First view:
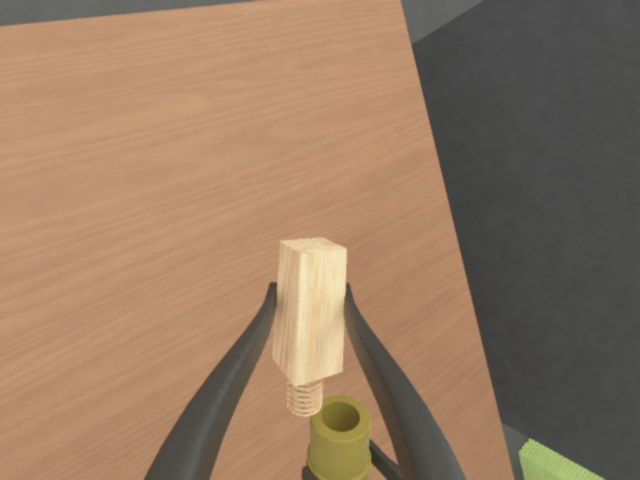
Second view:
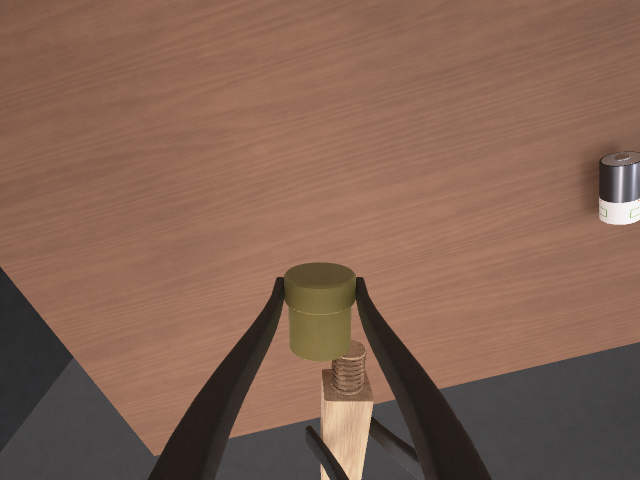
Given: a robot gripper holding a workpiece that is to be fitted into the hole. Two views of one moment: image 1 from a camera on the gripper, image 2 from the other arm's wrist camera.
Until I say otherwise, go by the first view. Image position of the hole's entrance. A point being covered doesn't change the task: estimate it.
x=340, y=416
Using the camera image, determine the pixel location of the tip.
x=304, y=404
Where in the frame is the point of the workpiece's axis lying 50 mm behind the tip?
x=310, y=297
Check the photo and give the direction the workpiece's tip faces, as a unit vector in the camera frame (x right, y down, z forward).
[-0.06, 0.97, 0.24]
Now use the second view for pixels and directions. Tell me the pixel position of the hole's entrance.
x=319, y=344
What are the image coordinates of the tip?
x=349, y=347
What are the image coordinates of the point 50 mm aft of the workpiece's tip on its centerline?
x=342, y=434
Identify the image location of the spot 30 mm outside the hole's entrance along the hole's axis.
x=319, y=402
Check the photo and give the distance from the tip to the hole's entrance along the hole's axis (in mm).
6.9 mm
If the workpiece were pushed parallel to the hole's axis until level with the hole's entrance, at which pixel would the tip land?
x=350, y=334
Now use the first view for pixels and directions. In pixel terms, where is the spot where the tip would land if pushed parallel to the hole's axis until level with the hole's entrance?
x=304, y=416
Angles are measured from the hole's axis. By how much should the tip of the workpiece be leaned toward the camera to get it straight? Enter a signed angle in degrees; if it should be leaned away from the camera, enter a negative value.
-3°
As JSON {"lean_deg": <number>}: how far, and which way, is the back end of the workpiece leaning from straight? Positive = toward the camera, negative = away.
{"lean_deg": -3}
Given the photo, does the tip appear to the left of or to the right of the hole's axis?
Left
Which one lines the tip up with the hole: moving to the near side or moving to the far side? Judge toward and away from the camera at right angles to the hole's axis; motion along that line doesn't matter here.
Far side
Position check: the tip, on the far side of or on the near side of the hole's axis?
Near side
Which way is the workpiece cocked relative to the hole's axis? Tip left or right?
Left
